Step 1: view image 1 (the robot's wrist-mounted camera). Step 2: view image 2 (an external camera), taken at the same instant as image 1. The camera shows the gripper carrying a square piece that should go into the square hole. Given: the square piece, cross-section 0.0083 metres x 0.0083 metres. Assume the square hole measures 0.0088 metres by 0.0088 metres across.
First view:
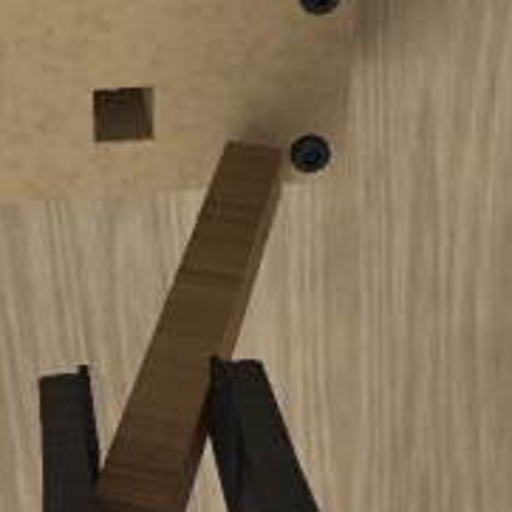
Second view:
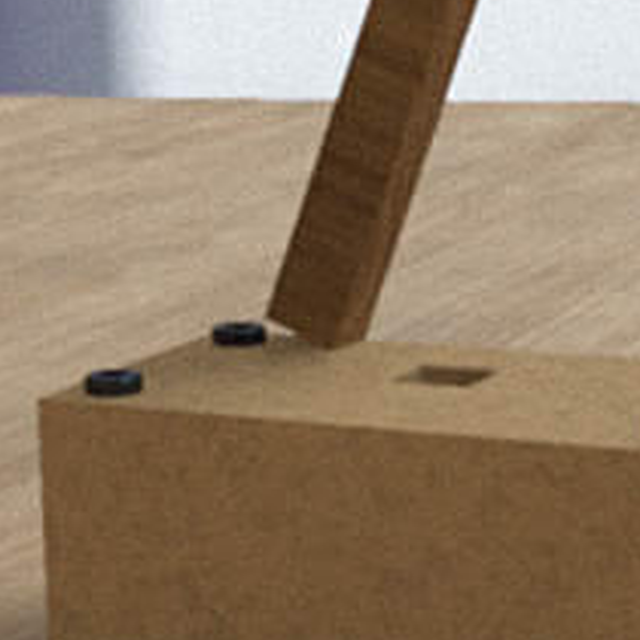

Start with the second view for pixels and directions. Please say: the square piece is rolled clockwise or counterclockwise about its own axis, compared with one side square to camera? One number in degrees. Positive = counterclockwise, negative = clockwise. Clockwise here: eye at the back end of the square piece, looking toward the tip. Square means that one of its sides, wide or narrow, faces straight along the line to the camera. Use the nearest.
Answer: -22
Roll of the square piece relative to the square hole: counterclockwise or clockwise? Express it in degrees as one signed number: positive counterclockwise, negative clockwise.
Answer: 0
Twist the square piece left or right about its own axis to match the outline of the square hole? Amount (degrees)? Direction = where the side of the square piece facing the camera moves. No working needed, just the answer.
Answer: 0 deg
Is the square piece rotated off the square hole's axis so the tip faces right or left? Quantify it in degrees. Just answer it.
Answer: 20 deg left
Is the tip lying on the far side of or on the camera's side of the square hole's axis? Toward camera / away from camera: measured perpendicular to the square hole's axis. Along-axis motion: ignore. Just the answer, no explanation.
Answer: Far side
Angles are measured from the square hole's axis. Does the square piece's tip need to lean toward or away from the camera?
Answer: It needs to lean toward the camera.
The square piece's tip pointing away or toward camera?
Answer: away
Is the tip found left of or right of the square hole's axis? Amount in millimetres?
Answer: 13 mm left
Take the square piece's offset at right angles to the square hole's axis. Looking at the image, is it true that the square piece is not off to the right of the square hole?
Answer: Yes
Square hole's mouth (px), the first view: (124, 115)
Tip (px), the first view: (253, 168)
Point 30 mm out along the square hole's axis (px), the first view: (151, 238)
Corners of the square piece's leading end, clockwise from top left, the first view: (226, 140), (283, 148), (280, 195), (225, 187)
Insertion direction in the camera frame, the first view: [-0.09, -0.43, 0.90]
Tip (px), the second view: (314, 328)
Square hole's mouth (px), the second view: (443, 374)
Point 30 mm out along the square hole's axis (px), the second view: (429, 72)
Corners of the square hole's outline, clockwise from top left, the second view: (384, 380), (421, 363), (501, 369), (466, 386)
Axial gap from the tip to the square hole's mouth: 2 mm
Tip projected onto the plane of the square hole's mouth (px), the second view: (315, 345)
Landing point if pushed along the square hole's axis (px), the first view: (251, 161)
